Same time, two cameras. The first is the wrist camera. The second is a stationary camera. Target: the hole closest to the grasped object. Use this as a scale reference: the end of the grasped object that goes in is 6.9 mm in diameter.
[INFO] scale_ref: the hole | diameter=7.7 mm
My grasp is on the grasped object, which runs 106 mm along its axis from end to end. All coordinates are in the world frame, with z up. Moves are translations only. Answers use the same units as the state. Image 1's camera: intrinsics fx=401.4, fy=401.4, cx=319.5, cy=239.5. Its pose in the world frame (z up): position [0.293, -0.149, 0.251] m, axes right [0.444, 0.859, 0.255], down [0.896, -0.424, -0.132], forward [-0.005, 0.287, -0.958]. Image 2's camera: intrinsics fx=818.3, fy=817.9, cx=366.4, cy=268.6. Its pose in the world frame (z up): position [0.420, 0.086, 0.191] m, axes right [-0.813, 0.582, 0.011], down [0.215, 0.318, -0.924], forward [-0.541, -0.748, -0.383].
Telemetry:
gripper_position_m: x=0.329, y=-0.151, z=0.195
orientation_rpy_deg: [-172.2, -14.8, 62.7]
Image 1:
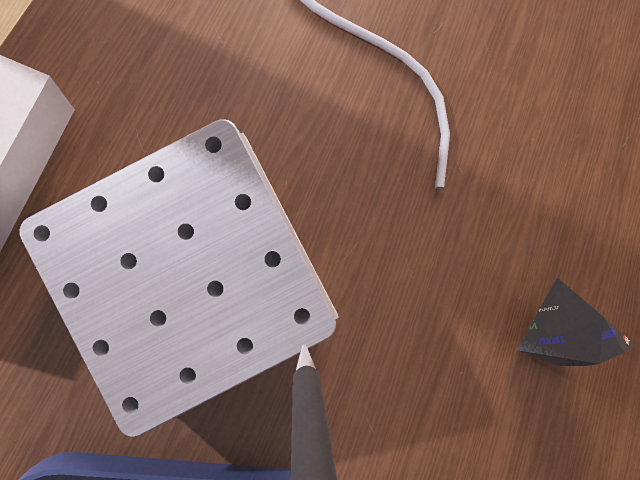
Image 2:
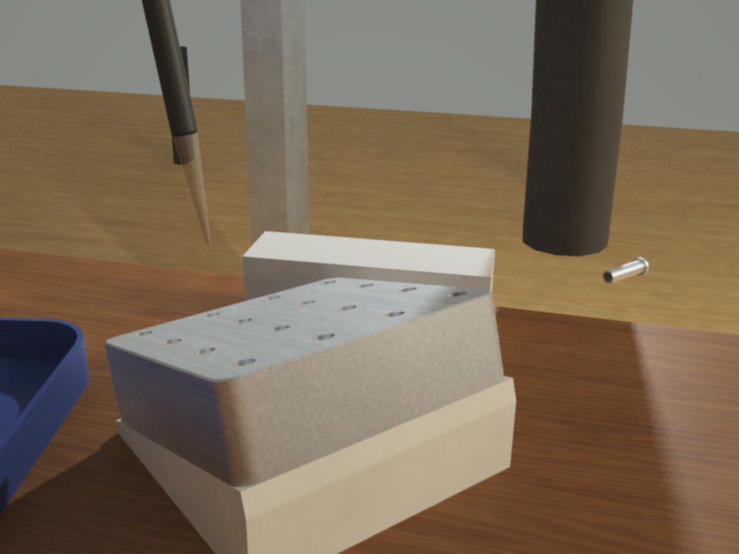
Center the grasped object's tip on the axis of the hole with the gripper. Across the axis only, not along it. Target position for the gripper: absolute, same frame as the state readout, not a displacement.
x=0.325, y=-0.152, z=0.195

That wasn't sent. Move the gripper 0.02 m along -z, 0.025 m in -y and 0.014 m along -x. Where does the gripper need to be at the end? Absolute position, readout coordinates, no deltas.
x=0.315, y=-0.176, z=0.175
